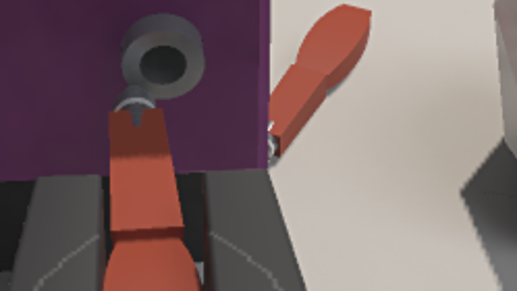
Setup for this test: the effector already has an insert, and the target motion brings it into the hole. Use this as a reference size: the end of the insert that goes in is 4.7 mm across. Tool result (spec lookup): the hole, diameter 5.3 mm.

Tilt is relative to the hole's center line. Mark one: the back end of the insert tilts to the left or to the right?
right
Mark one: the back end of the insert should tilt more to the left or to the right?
left
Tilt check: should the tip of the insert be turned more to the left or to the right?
right
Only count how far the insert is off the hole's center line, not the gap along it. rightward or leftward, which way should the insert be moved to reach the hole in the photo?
rightward
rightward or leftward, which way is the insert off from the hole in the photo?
leftward
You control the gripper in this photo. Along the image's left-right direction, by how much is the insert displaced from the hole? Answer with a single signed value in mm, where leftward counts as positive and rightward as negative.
+3.6 mm
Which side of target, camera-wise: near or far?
Far.
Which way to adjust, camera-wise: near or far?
Near.
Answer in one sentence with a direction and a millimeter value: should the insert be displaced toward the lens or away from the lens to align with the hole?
It should be displaced 3.2 mm toward the lens.
